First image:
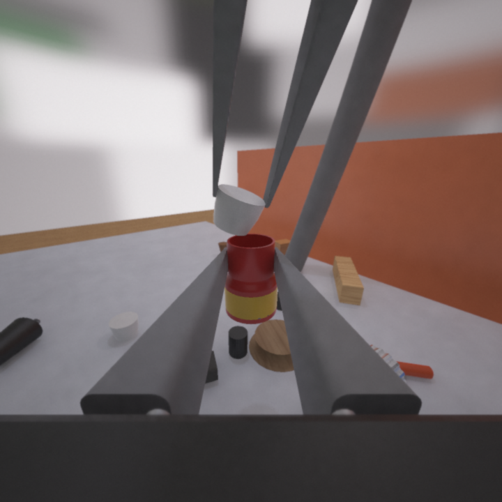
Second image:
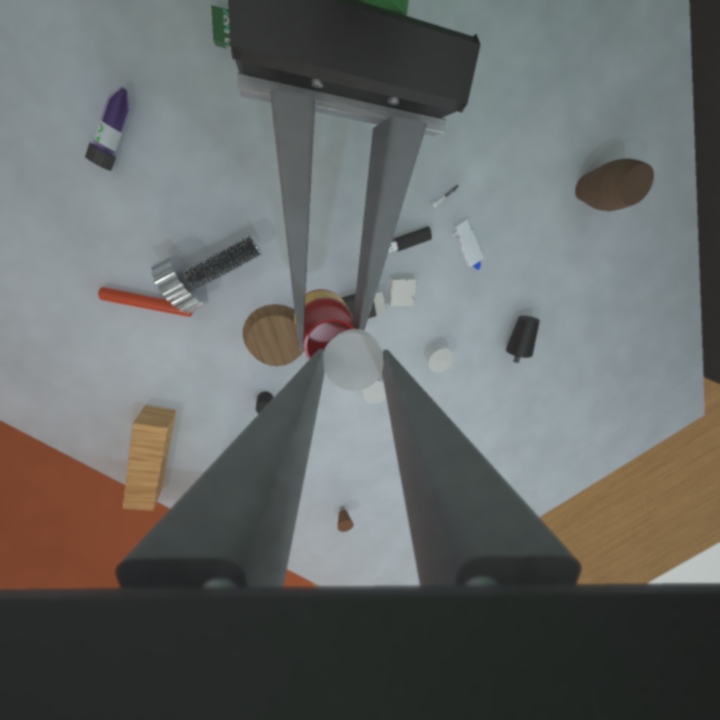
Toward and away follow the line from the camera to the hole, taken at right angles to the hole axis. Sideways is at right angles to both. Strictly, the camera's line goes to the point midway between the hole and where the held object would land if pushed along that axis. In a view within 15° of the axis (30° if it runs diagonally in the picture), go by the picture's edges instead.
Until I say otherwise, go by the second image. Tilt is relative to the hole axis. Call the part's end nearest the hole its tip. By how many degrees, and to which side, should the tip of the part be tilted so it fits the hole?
15.1° to the left

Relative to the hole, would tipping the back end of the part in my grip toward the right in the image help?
Yes

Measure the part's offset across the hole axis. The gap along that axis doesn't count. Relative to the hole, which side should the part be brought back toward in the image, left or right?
Left

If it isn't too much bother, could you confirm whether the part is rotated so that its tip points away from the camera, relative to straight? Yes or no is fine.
Yes

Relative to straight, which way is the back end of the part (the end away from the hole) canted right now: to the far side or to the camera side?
Camera side

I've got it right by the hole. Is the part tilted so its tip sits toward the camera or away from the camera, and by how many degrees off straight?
Tip away from the camera, 16.0°
